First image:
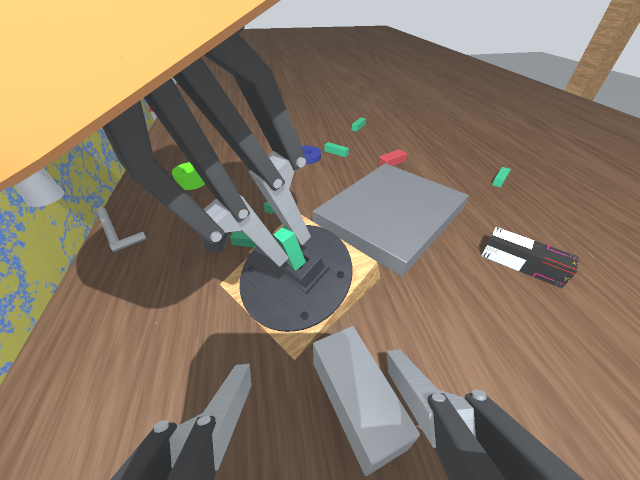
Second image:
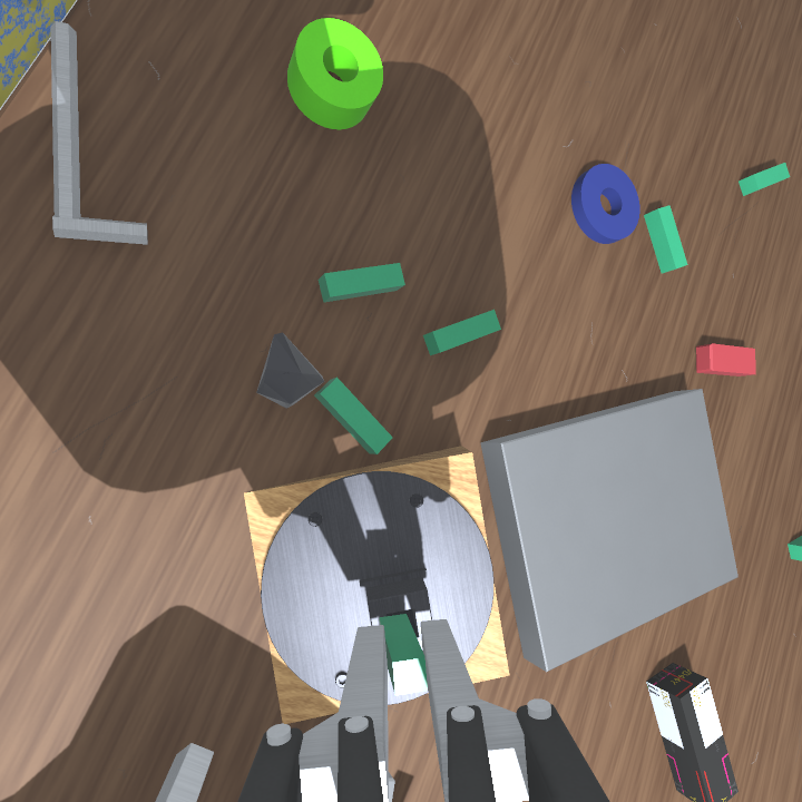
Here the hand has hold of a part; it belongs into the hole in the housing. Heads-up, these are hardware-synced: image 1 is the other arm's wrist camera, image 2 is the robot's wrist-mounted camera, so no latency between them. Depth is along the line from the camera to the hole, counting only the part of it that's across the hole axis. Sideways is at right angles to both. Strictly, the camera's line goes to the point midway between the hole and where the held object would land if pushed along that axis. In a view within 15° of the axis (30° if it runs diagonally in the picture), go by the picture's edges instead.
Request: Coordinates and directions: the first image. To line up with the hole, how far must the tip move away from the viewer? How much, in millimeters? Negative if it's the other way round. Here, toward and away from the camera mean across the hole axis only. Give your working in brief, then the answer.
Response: The first image: tip at (296, 262), hole at (300, 260)
The second image: tip at (393, 629), hole at (402, 625)
Let g be the gap along the axis, d the offset away from the first image's camera, and s the offset to the right in the first image
s ≈ -2.8 mm
In the first image it looks -0.1 mm out along the axis: 0.55 g + 0.83 d + 0.01 s = -0.1
In the second image it looks 0.4 mm out along the axis: 0.38 g - 0.85 d + 0.36 s = 0.4
Solving: g = 1.4 mm, d = -1.0 mm
So: +1.0
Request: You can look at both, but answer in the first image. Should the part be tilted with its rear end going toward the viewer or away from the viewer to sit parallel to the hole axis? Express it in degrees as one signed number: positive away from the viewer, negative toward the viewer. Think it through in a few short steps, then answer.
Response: Tip at (296, 262)
30 mm back along its center line: (284, 235)
If it were straight, that would be at (281, 237)
The difference has a component of 0.7 px away from the viewer
At about 1.36 px/mm, that's 0.7 / 1.36 = 0.5 mm
Its rear end leans asin(0.5 / 30) = 1° that way, so its tip points toward the viewer
So: -1
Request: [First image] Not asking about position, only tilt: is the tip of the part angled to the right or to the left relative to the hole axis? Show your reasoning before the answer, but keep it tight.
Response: Tip at (296, 262)
30 mm back along its center line: (284, 235)
If it were straight, that would be at (281, 237)
The difference has a component of 3.3 px to the right
At about 1.76 px/mm, that's 3.3 / 1.76 = 1.9 mm
Its rear end leans asin(1.9 / 30) = 4° that way, so its tip points to the left
So: Left
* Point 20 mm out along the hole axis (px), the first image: (291, 244)
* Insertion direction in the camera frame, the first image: [0.22, 0.55, 0.81]
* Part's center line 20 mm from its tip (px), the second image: (403, 657)
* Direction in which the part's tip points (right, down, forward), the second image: [-0.15, 0.01, 0.99]
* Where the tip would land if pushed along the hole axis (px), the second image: (393, 627)
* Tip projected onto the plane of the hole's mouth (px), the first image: (297, 263)
